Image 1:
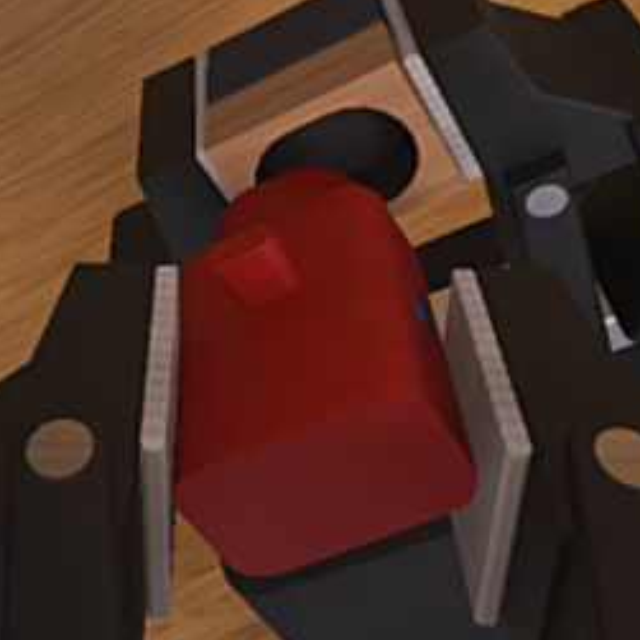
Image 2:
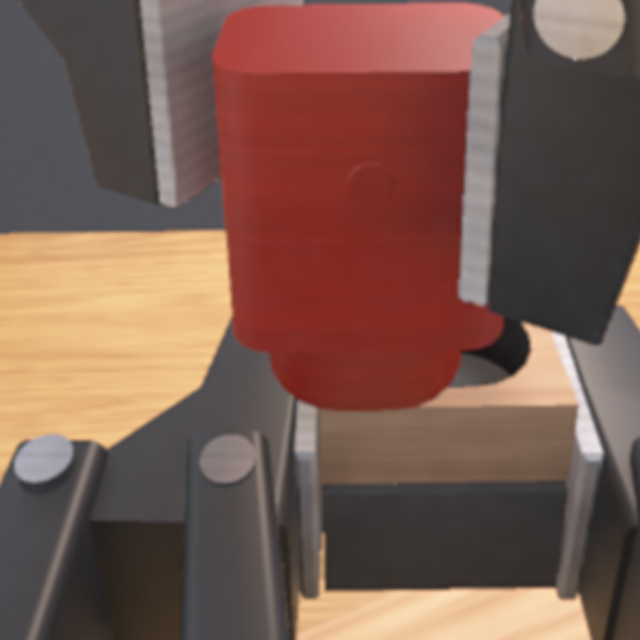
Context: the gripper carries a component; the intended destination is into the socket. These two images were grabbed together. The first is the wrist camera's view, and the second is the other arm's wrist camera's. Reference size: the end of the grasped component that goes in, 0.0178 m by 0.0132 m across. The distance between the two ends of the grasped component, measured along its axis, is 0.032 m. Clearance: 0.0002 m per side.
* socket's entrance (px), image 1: (336, 169)
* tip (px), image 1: (292, 220)
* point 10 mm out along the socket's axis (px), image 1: (346, 230)
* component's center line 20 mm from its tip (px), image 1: (310, 367)
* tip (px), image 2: (364, 358)
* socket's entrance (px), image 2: (437, 337)
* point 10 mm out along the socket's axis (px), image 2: (440, 249)
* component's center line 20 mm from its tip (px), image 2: (365, 172)
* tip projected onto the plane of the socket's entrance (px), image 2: (364, 362)
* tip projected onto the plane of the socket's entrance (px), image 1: (292, 217)
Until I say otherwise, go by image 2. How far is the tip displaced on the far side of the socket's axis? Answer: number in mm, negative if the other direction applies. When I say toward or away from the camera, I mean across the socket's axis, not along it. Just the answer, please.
-4
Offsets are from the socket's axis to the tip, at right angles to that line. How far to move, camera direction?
4 mm away from the camera.
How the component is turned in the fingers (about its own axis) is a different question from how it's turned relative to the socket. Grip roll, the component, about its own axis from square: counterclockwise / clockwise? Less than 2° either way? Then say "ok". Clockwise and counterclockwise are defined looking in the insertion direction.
counterclockwise
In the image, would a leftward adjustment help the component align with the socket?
No
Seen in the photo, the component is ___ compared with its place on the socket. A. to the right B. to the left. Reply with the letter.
B
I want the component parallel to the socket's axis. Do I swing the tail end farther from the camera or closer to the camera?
farther
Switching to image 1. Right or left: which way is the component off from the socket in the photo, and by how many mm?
Left, 5 mm
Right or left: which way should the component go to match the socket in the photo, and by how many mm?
Right, 5 mm
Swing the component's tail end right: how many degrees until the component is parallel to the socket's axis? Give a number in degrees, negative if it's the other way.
-1
